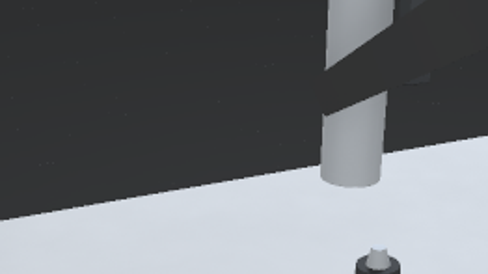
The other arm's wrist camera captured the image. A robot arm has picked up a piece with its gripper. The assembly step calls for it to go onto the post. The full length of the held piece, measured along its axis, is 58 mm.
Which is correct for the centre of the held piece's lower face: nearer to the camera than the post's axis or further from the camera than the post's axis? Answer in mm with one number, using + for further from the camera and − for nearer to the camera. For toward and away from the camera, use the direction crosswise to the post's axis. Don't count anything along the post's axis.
5.5
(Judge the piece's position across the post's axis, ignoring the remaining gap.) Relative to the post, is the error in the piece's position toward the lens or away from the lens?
Away from the lens
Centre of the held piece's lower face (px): (350, 178)
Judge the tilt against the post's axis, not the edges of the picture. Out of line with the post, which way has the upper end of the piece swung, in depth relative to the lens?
Away from the lens
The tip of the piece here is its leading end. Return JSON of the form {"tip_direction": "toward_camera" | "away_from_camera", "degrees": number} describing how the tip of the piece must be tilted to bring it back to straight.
{"tip_direction": "away_from_camera", "degrees": 4}
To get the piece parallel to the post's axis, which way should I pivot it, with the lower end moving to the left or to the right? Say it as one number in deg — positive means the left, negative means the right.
-2
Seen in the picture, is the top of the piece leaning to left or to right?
right
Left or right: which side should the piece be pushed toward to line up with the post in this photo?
right
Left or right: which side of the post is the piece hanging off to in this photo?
left
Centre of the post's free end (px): (378, 247)
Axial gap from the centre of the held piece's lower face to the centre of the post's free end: 19.3 mm
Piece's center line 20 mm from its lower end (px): (354, 109)
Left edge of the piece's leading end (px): (320, 176)
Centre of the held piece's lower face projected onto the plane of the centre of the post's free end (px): (348, 237)
